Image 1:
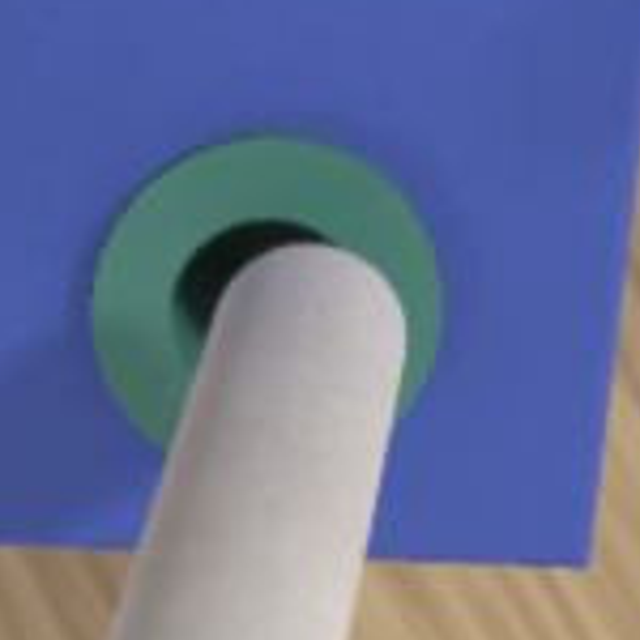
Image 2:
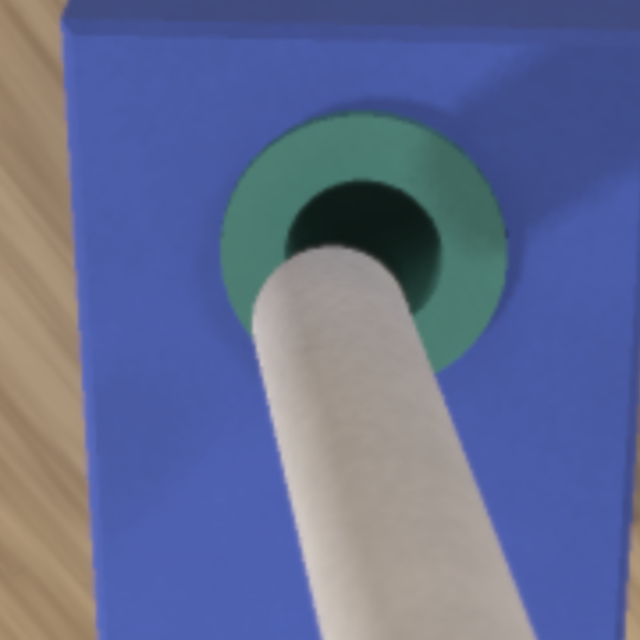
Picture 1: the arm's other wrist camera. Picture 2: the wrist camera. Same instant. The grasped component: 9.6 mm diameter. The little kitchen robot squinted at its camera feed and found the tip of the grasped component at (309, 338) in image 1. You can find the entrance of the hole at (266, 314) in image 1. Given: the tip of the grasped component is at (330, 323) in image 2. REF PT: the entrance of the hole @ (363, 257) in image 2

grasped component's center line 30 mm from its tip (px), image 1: (236, 612)
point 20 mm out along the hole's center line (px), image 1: (271, 462)
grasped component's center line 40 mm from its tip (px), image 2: (413, 593)
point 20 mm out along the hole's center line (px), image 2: (359, 380)
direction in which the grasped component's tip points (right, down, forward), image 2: [-0.16, -0.50, 0.85]
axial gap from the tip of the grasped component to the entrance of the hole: 7.5 mm
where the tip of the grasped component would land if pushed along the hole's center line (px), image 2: (333, 279)
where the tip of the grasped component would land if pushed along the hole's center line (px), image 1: (306, 287)
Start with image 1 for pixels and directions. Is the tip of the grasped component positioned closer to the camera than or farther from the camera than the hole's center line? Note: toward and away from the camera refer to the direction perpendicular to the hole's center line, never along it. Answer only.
closer
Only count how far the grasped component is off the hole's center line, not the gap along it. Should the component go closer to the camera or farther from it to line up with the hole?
Farther
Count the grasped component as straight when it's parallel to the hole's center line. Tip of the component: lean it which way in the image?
Left
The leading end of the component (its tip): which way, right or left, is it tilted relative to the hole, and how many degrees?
Right, 7°
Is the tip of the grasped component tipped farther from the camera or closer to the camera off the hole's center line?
closer
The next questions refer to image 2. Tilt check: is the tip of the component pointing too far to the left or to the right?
left
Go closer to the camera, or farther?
Closer.
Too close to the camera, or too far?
Too far.
